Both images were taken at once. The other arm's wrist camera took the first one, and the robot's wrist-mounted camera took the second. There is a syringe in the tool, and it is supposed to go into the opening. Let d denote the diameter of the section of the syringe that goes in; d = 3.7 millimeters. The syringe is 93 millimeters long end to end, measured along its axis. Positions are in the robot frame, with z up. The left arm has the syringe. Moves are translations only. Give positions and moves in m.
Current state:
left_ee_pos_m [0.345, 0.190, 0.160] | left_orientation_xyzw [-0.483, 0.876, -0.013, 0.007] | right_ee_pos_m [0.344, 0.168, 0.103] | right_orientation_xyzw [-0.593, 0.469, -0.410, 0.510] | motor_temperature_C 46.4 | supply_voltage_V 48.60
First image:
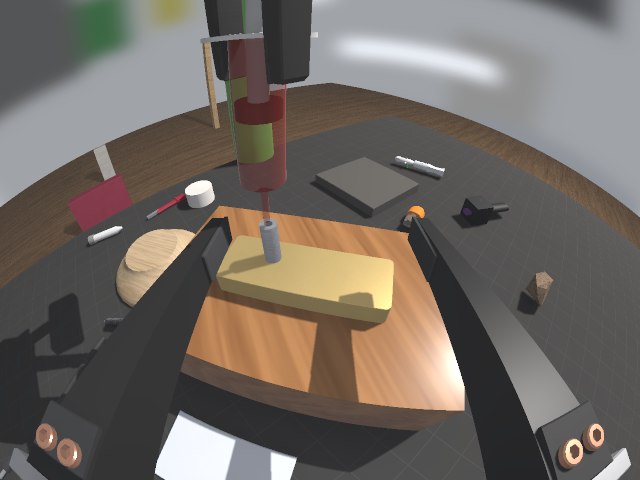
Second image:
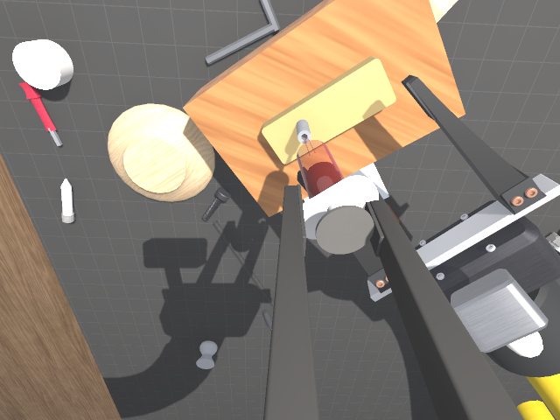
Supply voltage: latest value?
48.60 V
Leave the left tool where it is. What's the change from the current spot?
[0.000, 0.000, 0.000]
